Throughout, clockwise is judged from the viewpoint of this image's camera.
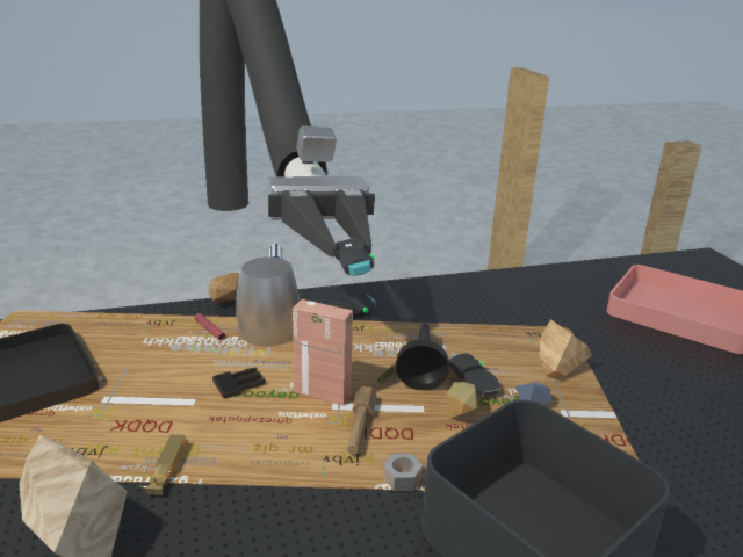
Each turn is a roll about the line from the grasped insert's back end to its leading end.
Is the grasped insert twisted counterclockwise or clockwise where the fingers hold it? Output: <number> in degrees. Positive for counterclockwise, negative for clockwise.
13.9
